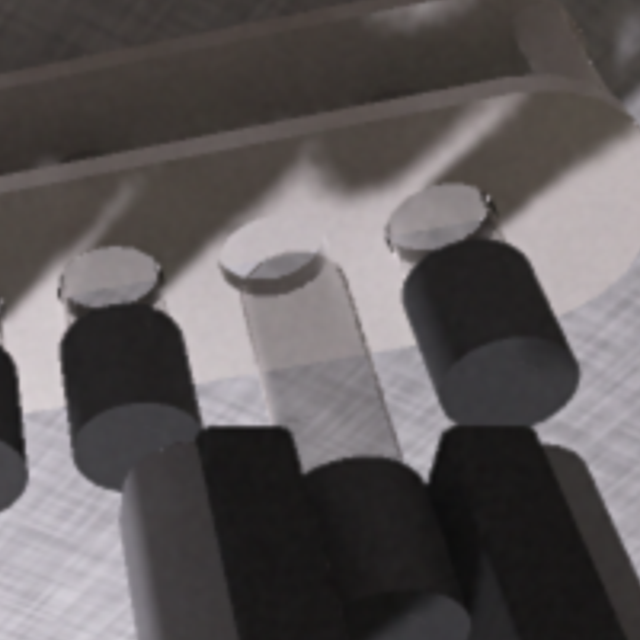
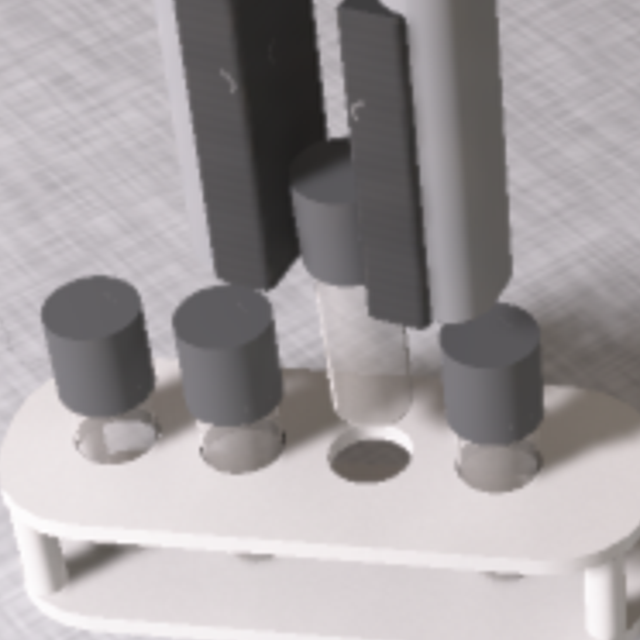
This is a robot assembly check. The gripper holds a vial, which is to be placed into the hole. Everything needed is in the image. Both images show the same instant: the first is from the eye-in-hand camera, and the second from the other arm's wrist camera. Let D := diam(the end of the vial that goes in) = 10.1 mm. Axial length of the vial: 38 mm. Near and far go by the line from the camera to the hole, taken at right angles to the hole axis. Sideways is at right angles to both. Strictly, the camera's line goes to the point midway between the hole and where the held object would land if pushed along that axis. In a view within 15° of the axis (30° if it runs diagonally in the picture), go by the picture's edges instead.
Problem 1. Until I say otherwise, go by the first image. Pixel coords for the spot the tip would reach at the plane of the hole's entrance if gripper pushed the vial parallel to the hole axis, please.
[277, 238]
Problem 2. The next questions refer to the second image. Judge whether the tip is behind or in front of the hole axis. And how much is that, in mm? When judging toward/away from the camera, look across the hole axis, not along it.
Behind, 2.0 mm
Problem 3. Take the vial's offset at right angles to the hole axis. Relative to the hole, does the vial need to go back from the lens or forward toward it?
Forward toward the lens, 2.0 mm.
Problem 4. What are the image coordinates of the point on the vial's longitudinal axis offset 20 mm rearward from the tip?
[357, 284]
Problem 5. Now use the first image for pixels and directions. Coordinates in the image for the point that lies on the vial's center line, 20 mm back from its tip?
[339, 453]
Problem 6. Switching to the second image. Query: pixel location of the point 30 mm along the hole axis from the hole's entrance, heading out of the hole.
[348, 268]
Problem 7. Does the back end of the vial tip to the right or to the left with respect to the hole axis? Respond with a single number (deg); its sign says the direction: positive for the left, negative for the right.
1
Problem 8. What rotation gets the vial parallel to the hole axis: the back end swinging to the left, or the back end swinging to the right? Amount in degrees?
Right, 1°
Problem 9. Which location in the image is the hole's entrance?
[370, 453]
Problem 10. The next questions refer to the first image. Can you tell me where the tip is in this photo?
[291, 284]
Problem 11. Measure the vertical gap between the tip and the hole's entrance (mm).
6.5 mm
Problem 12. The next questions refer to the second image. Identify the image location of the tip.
[374, 403]
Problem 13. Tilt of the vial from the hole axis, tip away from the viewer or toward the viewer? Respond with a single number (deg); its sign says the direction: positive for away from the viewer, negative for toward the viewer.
2
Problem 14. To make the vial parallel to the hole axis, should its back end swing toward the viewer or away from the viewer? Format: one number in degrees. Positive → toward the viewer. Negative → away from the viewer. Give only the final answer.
-2
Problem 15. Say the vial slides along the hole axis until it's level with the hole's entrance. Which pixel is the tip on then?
[379, 441]
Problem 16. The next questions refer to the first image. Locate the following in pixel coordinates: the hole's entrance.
[273, 256]
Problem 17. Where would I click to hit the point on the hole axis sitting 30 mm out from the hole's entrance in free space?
[344, 497]
